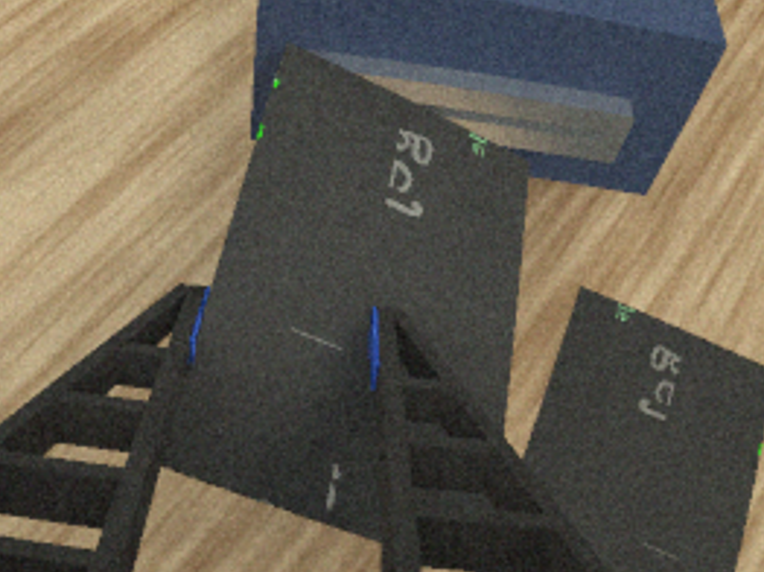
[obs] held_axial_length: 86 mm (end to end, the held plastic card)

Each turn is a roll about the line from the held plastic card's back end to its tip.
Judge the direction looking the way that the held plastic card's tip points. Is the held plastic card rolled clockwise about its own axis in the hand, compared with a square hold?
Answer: yes

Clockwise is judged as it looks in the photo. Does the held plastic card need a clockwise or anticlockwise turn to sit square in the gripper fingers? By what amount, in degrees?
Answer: 20° anticlockwise

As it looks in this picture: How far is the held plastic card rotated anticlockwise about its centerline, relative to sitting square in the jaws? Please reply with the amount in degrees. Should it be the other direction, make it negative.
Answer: -20

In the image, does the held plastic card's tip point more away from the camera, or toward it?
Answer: away
